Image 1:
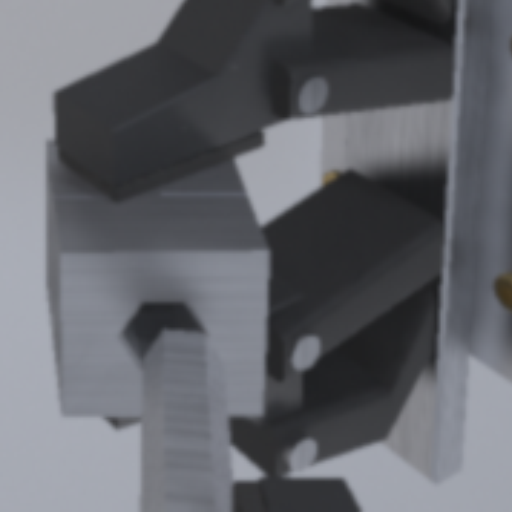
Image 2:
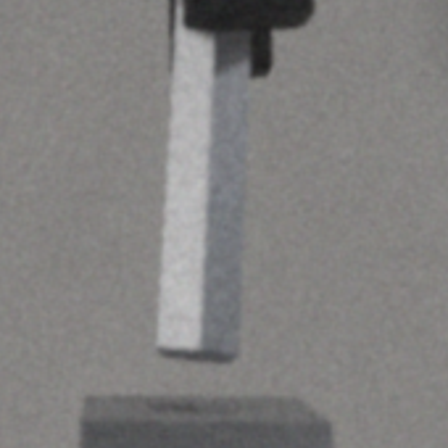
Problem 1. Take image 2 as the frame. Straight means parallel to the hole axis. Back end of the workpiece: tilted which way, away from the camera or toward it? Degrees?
Away from the camera, 8.4°
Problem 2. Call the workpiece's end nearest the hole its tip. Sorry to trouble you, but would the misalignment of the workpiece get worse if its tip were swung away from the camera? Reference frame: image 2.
No
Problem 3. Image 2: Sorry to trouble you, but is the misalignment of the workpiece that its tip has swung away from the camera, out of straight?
No
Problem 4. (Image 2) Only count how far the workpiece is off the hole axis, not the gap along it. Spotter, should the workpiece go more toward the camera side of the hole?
No
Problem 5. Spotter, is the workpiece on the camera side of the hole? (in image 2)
Yes
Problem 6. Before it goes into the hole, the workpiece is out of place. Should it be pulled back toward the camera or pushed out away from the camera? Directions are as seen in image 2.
Pushed out
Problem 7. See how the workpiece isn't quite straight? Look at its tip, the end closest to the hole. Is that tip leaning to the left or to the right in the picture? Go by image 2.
Left
